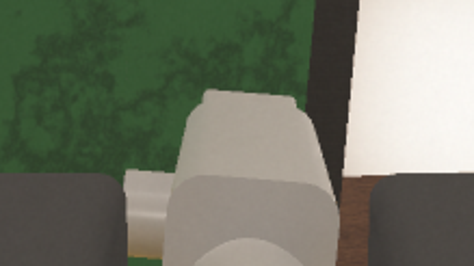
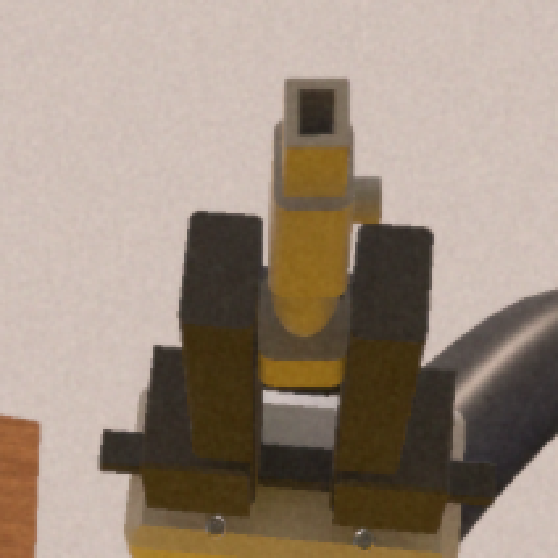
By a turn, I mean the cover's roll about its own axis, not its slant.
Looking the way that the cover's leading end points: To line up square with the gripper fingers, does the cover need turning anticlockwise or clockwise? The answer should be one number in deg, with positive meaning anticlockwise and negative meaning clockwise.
5

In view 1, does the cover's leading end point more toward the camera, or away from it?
Away

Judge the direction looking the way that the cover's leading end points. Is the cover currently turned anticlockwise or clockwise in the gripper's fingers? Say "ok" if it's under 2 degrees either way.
Clockwise
